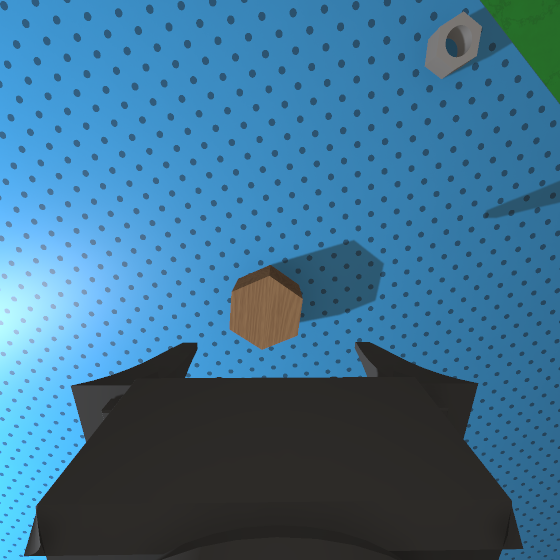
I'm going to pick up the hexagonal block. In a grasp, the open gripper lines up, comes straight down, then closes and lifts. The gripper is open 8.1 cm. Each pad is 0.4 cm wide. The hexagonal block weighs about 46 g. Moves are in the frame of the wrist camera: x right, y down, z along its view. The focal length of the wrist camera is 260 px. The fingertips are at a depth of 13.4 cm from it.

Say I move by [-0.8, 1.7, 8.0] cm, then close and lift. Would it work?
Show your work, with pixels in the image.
Open fingertips: [218, 342] and [317, 341]
Their height above the table: 1.9 cm
Way in: clear.
The fingers overlap it by 1.4 cm from their tips.
They meet a corner or a slope.
That's too steep for friction to hold.
Answer: No.
